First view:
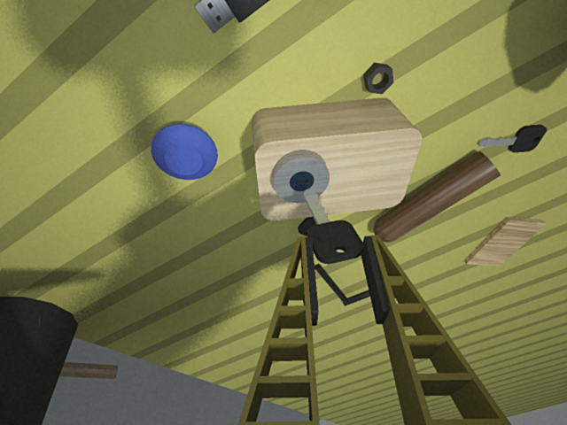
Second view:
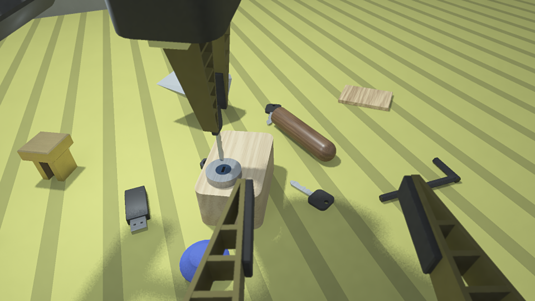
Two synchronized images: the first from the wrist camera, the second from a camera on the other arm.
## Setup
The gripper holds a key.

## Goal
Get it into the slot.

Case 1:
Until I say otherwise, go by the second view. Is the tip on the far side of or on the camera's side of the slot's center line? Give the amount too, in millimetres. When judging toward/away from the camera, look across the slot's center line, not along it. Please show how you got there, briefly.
The second view: tip at (222, 160), slot at (223, 169)
The first view: tip at (307, 190), slot at (301, 181)
Let g be the gap along the axis, d the offset away from the second view's camera, and s the offset to the right in the second view
s ≈ 0.2 mm
In the second view it looks 6.8 mm out along the axis: 0.76 g + 0.65 d = 6.8
In the first view it looks 1.5 mm across the axis (right is positive): 0.99 d + 0.13 s = 1.5
Solving: g = 7.7 mm, d = 1.5 mm
Answer: Far side, 1.5 mm
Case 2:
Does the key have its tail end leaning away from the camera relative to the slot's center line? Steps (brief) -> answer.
If it were straight, the key would be seen about 51° from end-on
It's seen about 58° from end-on
Its tail end leans 58 - 51 = 7° away from the camera, so its tip points towards the camera
Answer: Yes
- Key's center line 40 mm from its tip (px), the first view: (341, 253)
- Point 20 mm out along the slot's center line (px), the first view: (309, 209)
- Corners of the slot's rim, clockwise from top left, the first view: (295, 180), (308, 179), (308, 182), (295, 184)
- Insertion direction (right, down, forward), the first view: [-0.13, -0.68, 0.72]
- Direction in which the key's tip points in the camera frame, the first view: [-0.25, -0.63, 0.74]
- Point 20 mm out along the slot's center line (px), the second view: (220, 148)
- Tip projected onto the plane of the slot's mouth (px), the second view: (223, 168)
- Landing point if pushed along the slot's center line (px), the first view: (304, 180)
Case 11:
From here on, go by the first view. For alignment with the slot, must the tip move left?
Yes
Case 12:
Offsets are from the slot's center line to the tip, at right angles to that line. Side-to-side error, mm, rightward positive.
1.5 mm
